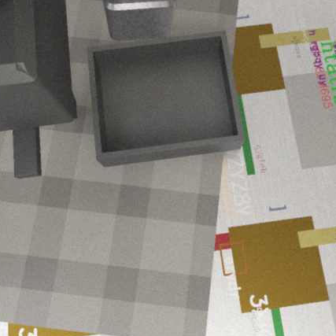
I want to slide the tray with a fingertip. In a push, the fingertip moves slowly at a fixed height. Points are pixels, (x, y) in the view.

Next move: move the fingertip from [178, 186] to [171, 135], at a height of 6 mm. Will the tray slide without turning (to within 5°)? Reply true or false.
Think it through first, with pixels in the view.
In the view, it goes mostly up.
The center of mass is at [165, 101].
The push's line passes through the center of mass.
Pushing up, through the center of mass, slides it with almost no turn.
Answer: true
